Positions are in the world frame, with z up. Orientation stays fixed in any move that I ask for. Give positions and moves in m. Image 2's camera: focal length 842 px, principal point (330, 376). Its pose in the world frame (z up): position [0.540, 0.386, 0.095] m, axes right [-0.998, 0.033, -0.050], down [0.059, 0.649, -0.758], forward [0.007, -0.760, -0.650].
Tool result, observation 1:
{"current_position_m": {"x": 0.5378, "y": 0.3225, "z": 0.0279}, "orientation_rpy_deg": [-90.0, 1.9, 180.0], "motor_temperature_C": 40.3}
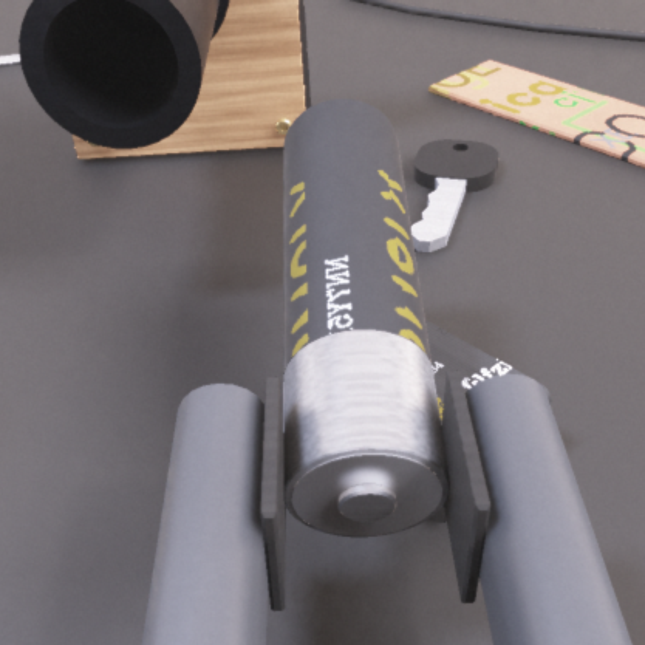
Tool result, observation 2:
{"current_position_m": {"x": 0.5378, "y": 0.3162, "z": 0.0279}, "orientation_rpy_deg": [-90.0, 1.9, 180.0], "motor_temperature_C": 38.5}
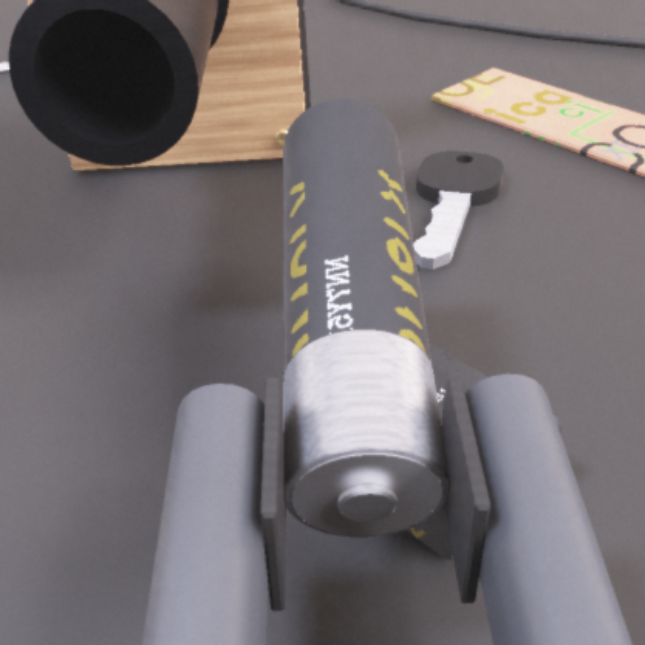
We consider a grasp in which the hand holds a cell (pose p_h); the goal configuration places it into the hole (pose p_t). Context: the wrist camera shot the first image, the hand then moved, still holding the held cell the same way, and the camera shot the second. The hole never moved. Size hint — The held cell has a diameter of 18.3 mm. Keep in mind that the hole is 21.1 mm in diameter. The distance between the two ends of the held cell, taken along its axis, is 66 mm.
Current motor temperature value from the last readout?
38.5 C
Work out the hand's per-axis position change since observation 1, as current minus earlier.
{"x": 0.0000, "y": -0.0063, "z": 0.0000}
